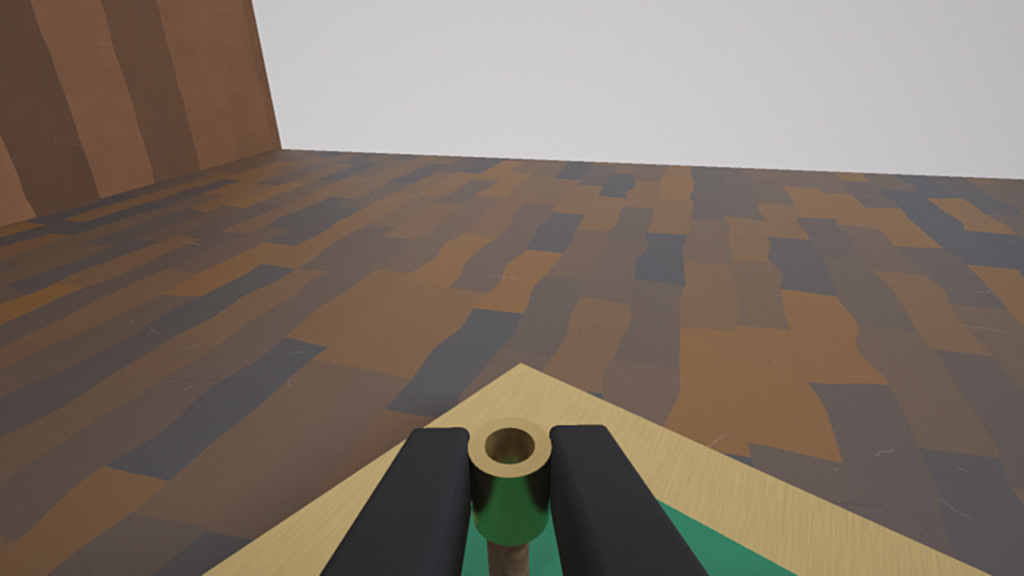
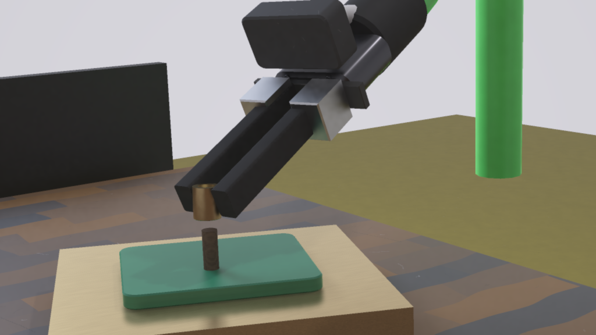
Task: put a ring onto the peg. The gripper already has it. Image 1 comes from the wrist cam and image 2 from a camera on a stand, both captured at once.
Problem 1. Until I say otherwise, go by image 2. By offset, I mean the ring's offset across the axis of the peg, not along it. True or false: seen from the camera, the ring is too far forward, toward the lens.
False

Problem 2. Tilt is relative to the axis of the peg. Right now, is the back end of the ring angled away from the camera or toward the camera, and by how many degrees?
Away from the camera, 2.4 degrees

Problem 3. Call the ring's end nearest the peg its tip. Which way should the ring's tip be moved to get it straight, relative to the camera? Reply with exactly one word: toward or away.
away

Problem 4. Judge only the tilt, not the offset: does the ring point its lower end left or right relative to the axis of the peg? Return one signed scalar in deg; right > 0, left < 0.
-1.1

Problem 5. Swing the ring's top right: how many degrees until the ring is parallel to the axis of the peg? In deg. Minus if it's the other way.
-1.1
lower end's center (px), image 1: [510, 512]
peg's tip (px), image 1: [507, 536]
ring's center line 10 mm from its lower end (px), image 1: [510, 479]
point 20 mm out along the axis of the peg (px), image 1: [504, 467]
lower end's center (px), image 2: [207, 218]
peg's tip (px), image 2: [209, 229]
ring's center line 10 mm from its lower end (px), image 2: [206, 201]
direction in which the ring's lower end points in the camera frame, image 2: [0.02, 0.99, 0.16]
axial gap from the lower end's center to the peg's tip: 7 mm
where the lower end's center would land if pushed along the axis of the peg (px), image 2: [208, 229]
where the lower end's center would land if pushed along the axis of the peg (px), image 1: [511, 536]
